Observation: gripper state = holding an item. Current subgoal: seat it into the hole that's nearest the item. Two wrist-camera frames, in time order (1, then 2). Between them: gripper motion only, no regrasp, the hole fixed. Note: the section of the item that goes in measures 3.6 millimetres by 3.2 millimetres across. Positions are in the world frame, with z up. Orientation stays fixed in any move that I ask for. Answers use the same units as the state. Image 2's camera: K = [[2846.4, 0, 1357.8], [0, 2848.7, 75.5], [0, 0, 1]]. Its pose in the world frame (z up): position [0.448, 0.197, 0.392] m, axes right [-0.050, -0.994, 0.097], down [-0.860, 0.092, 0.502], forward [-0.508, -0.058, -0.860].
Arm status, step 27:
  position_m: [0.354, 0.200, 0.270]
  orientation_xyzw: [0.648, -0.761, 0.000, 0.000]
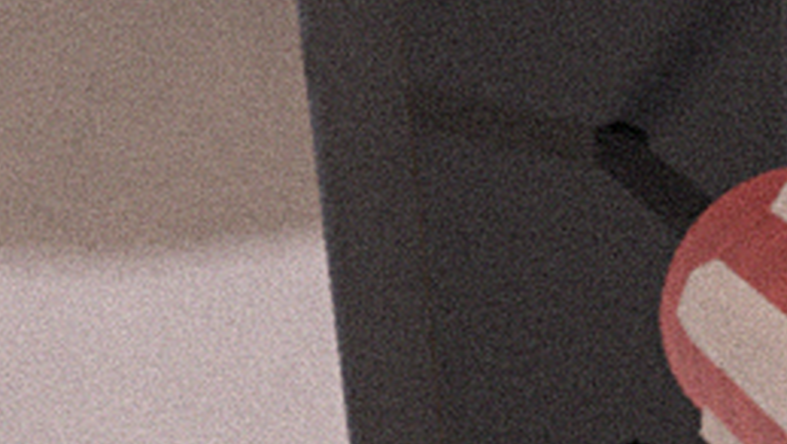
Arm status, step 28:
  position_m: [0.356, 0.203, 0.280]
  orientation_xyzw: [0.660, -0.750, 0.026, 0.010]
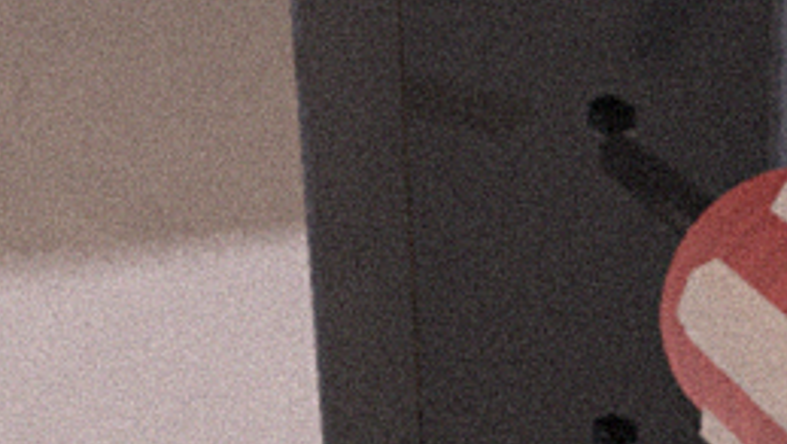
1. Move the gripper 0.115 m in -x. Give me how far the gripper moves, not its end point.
[-0.115, 0.000, 0.000]
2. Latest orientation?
[0.660, -0.750, 0.026, 0.010]
